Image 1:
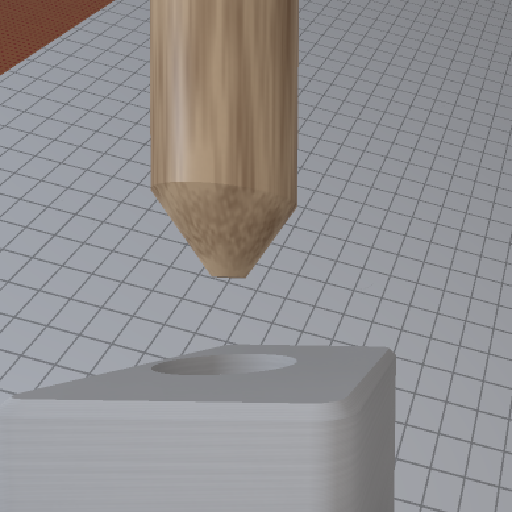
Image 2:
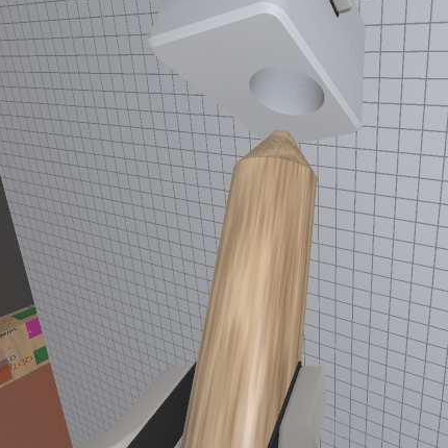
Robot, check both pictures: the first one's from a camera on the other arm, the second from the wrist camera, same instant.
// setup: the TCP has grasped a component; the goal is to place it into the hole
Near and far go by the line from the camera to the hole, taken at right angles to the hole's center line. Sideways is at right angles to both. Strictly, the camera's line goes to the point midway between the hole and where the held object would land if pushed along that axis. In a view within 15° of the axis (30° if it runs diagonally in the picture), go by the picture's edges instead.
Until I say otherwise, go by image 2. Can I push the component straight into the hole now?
Yes. It's lined up and straight, so guide it straight in.
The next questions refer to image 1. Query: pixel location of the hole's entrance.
(229, 363)
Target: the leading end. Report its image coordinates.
(229, 277)
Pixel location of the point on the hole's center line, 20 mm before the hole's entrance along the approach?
(228, 259)
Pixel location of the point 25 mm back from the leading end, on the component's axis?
(229, 145)
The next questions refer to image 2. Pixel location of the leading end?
(282, 134)
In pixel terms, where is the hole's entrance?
(288, 93)
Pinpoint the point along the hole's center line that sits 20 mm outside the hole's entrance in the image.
(280, 144)
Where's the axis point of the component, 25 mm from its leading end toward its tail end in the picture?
(272, 207)
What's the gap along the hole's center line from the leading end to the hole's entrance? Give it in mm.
16.5 mm
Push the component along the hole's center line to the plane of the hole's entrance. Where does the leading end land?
(288, 93)
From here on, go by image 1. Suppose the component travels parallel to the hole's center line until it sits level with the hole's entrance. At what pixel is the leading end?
(229, 362)
